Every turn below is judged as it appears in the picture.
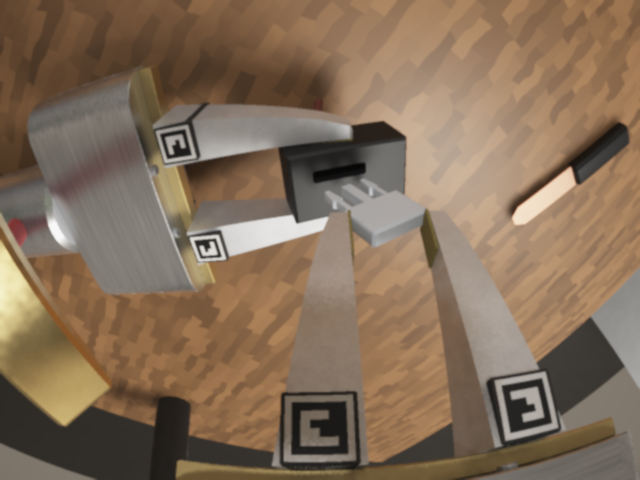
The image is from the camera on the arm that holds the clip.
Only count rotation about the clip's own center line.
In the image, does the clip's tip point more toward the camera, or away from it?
away

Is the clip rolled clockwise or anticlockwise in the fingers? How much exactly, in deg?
anticlockwise, 3°

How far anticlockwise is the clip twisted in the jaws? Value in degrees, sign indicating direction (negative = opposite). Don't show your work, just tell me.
3
